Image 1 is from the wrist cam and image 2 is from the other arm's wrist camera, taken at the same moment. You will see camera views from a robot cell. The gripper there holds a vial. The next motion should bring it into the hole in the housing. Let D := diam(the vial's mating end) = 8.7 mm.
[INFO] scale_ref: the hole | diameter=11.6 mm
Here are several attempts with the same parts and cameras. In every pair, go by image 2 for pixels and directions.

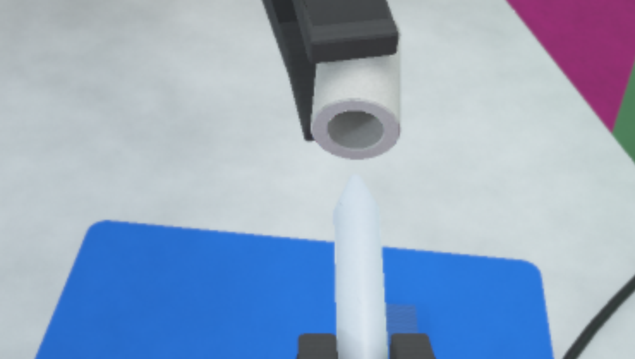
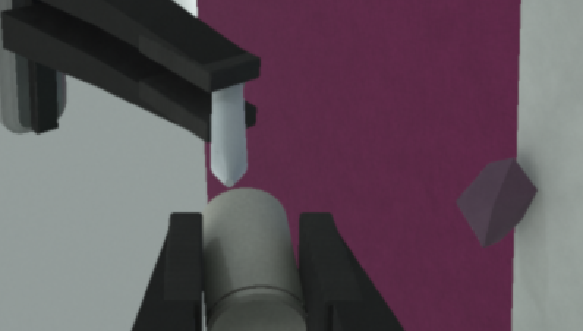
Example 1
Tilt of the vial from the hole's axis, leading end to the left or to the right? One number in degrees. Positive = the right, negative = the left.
-3
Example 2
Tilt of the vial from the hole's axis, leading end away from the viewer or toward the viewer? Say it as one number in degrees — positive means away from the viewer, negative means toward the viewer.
-5
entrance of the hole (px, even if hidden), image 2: (242, 222)
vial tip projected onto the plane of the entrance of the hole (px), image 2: (234, 223)
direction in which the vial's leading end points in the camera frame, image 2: [-0.02, 0.40, -0.92]
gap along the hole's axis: 14 mm

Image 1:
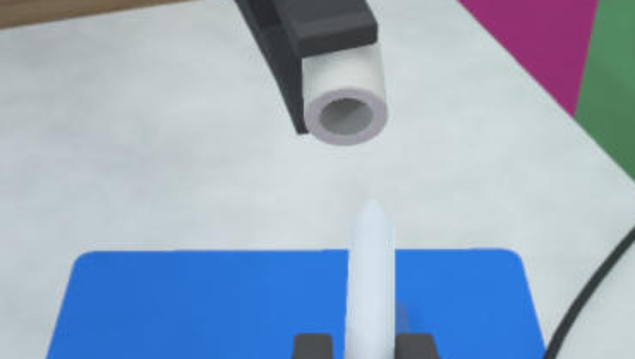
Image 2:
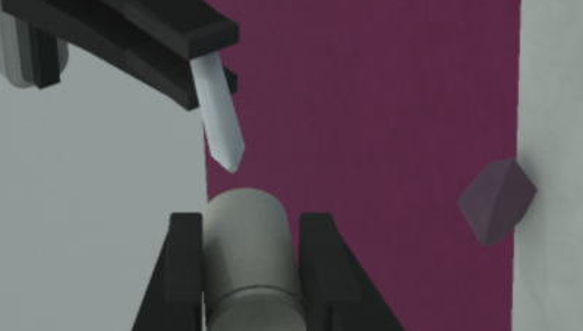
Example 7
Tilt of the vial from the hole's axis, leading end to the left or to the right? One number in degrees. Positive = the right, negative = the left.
+5
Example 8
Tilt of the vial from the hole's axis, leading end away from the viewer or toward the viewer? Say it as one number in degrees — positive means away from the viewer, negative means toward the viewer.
+6
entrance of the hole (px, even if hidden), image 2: (242, 222)
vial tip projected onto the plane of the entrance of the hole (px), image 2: (241, 237)
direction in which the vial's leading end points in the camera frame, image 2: [0.14, 0.55, -0.83]
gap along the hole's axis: 24 mm

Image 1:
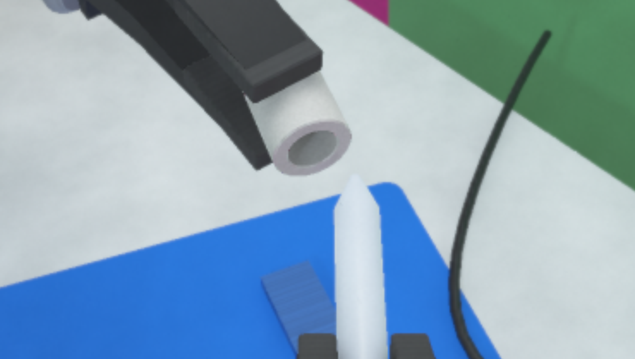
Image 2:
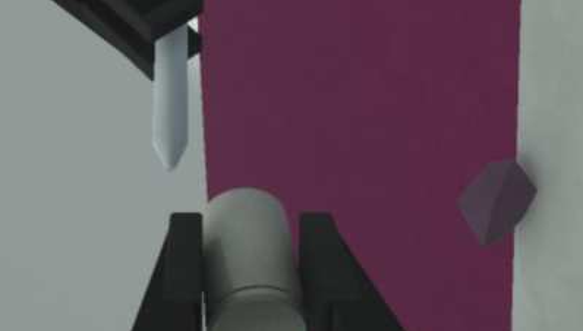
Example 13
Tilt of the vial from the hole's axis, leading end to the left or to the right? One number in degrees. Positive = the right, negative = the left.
-2
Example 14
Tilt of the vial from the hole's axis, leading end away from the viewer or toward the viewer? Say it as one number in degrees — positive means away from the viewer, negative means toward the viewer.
+20
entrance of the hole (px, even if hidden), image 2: (242, 222)
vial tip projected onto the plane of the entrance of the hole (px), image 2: (171, 228)
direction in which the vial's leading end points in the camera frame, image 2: [0.02, 0.74, -0.67]
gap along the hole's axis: 21 mm

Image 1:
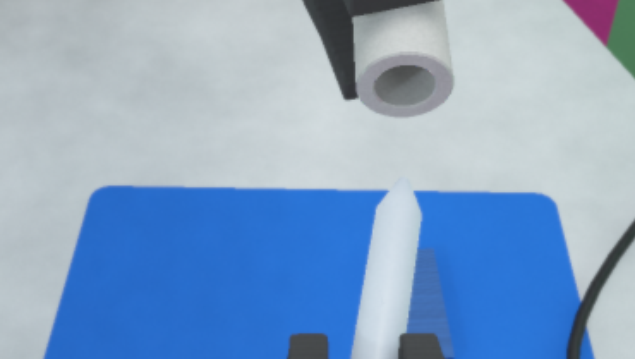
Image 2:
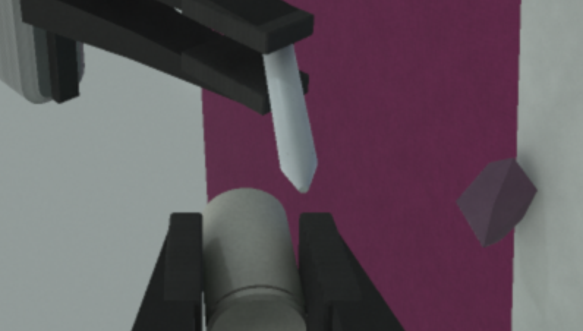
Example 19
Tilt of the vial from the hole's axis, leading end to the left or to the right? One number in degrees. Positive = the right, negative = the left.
-2
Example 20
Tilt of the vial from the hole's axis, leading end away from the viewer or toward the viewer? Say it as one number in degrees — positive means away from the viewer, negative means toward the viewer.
+10
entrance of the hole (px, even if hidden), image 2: (242, 222)
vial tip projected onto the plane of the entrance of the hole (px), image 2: (311, 221)
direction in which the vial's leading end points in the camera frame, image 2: [0.04, 0.62, -0.78]
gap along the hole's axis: 11 mm

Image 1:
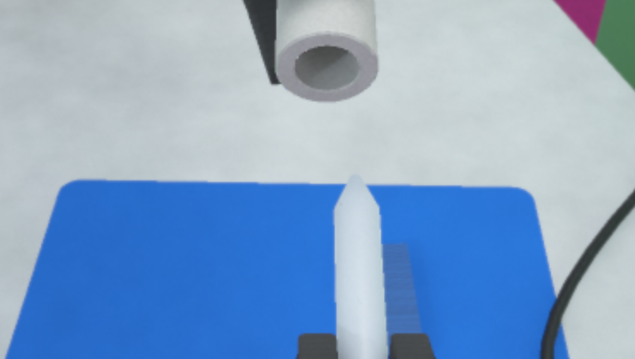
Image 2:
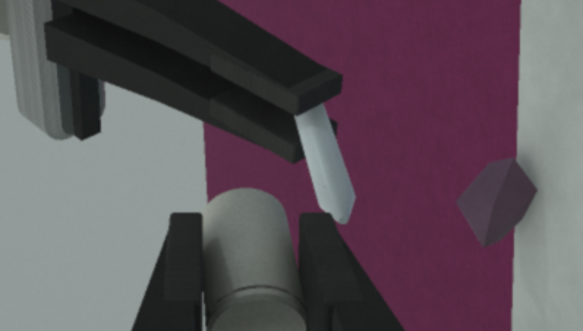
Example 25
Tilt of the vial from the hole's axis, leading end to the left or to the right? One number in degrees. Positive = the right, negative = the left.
0
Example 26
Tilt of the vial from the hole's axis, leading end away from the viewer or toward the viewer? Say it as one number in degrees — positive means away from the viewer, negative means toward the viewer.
0
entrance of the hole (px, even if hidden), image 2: (242, 222)
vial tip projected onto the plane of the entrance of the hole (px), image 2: (349, 240)
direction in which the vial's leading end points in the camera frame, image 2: [0.05, 0.47, -0.88]
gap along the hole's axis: 7 mm
